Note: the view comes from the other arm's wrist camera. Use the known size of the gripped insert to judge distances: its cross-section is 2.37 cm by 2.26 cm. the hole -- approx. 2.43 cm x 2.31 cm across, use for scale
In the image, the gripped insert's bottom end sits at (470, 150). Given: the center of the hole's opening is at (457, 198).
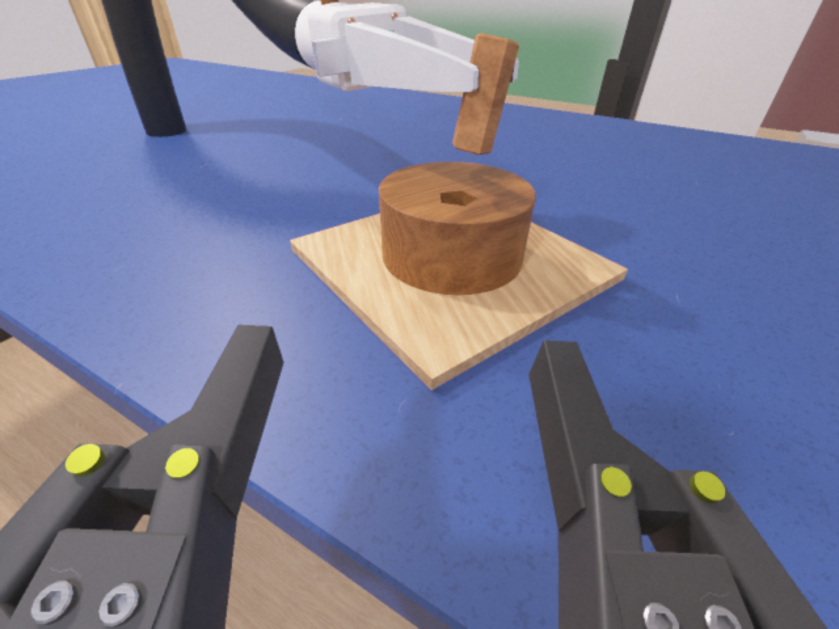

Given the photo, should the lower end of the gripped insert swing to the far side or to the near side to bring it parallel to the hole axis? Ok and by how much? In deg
far side, 8 degrees
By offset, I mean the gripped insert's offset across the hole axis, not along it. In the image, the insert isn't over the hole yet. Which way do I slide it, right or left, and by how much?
Left, 5 mm
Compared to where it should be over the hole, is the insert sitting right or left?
right
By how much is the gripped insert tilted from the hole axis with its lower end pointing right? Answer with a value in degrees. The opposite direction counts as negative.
-9
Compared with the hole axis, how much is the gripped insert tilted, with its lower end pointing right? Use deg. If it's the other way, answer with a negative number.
-9
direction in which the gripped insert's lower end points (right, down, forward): [-0.18, 0.83, 0.52]
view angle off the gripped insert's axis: 81 degrees
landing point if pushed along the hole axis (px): (465, 198)
